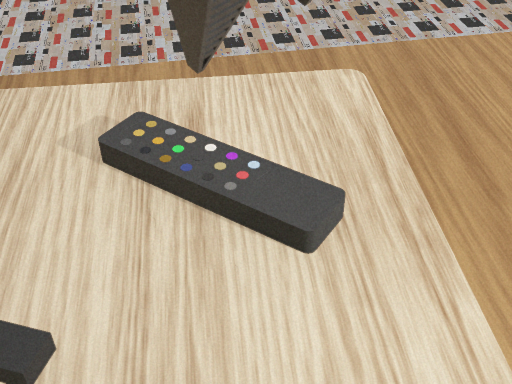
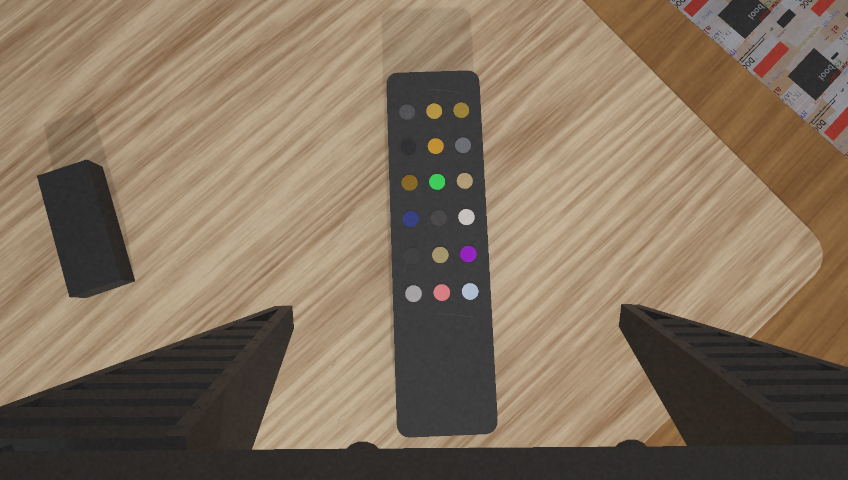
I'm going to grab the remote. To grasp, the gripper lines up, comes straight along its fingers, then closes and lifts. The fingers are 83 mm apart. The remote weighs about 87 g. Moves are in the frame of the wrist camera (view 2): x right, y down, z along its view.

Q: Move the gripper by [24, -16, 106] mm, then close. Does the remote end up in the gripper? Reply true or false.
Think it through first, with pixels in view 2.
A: Open fingertips: [402, 246] and [588, 246]
Their height above the table: 7 mm
Way in: a finger hits the remote at [396, 262].
Answer: false

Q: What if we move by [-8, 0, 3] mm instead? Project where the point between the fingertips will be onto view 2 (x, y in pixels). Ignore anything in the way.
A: [426, 314]

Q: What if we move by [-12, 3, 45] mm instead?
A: [412, 307]

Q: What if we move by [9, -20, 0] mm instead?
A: [490, 237]

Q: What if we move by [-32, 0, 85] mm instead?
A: [367, 287]
